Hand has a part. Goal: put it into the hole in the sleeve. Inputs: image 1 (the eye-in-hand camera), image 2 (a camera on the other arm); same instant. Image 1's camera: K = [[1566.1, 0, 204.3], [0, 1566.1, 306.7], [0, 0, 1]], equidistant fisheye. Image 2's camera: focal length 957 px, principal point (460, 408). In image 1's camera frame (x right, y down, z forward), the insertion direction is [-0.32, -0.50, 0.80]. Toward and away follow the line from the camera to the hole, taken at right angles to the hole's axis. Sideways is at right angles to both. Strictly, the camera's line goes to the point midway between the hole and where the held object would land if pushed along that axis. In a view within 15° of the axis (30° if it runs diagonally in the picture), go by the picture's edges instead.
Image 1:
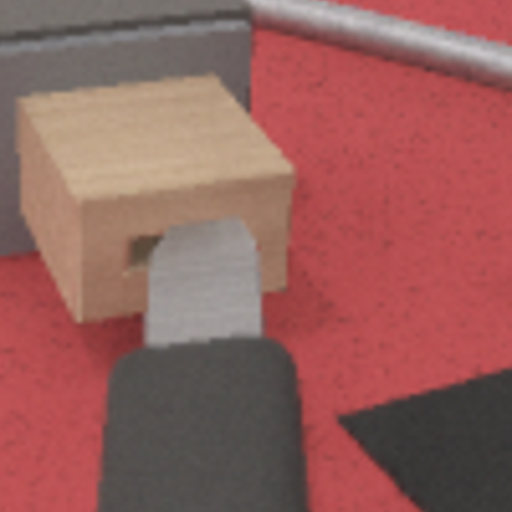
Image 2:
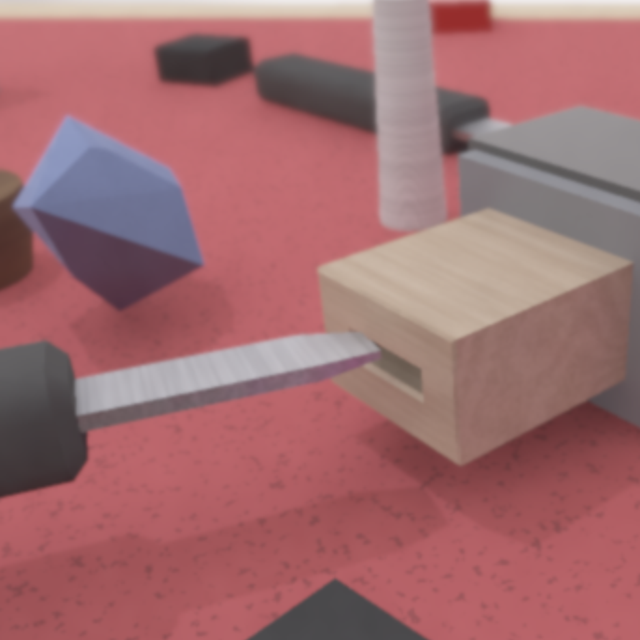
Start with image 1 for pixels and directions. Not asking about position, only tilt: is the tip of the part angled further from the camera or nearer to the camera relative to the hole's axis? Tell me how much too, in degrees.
10 degrees further

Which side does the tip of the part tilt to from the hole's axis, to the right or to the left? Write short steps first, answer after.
Tip at (204, 224)
50 mm back along its center line: (204, 470)
If it were straight, that would be at (368, 459)
The difference has a component of 140.5 px to the left
At about 10.25 px/mm, that's 140.5 / 10.25 = 13.7 mm
Its rear end leans asin(13.7 / 50) = 16° that way, so its tip points to the right
=> Right

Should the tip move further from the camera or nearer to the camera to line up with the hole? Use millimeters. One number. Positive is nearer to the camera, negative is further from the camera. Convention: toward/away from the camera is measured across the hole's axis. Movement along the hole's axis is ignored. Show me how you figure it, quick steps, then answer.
Image 1: tip at (204, 224), hole at (186, 247)
Image 2: tip at (371, 344), hole at (384, 363)
Let g be the gap along the axis, d the offset away from image 1's camera, and s the offset to the right in image 1
s ≈ 3.5 mm
In image 1 it looks -1.0 mm out along the axis: 0.57 g + 0.82 d - 0.01 s = -1.0
In image 2 it looks 0.6 mm out along the axis: 0.87 g + 0.03 d - 0.49 s = 0.6
Solving: g = 2.8 mm, d = -3.1 mm
=> -3.1

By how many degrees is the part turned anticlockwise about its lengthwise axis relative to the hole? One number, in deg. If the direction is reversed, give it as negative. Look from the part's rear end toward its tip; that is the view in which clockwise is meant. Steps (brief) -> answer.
Across its tip, its midline runs from (170, 229) to (239, 220)
Matched to the hole, that would run from (170, 224) to (239, 225)
So it's rolled about 10° anticlockwise
=> 10
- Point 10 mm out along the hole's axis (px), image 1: (211, 286)
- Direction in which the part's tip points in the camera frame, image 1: [0.00, -0.52, 0.86]
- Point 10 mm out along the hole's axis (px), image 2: (320, 391)
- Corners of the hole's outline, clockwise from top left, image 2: (351, 332), (418, 371), (420, 397), (354, 356)
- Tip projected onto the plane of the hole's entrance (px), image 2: (388, 337)
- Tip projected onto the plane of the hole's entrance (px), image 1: (197, 214)

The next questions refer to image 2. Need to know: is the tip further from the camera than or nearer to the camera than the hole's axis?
Nearer

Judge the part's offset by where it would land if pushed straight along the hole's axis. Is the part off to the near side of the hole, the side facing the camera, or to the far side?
near
